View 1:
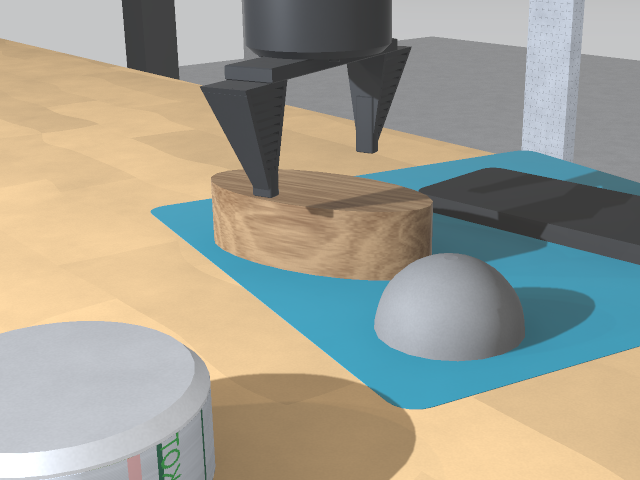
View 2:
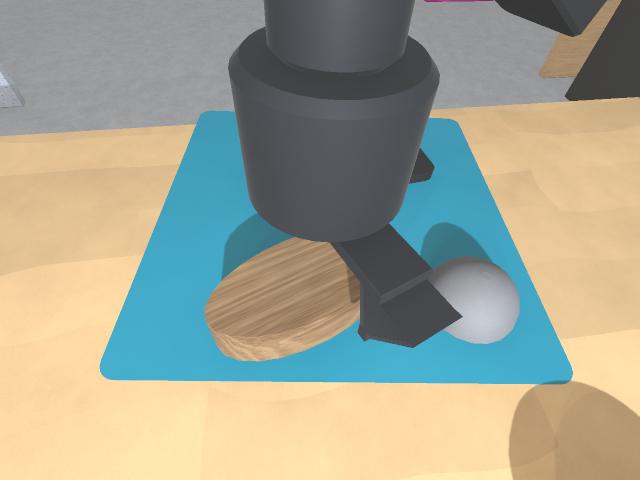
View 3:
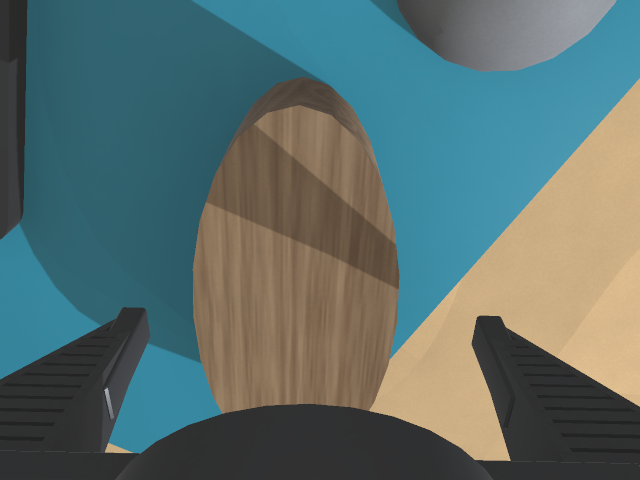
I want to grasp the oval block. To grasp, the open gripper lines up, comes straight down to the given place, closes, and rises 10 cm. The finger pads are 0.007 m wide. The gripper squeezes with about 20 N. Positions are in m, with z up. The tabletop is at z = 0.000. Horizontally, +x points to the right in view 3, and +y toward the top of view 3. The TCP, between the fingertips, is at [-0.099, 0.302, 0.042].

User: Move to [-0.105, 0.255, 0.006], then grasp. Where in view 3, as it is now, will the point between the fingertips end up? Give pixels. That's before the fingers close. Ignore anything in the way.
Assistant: [297, 369]

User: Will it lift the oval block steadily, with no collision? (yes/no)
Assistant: yes
